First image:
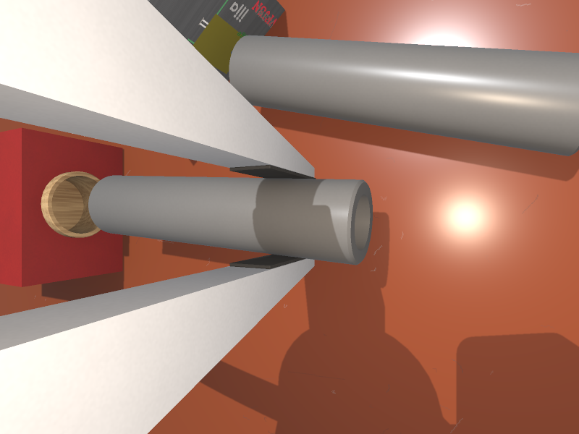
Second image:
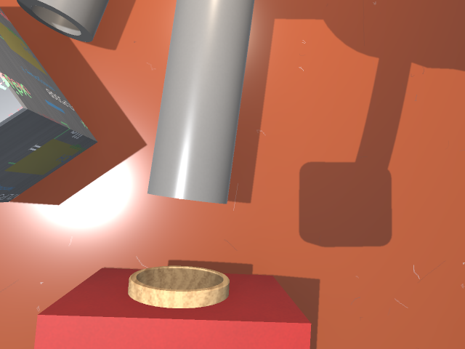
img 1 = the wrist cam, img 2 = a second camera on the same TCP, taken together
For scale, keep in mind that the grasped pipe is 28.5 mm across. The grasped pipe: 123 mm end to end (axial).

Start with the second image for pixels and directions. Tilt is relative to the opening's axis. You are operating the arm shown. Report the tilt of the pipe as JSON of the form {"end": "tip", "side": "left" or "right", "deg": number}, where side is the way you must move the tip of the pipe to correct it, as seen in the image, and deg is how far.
{"end": "tip", "side": "right", "deg": 4}
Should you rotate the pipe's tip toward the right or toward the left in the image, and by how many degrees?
Toward the right, 4°
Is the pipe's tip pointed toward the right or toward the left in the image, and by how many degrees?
Toward the left, 4°
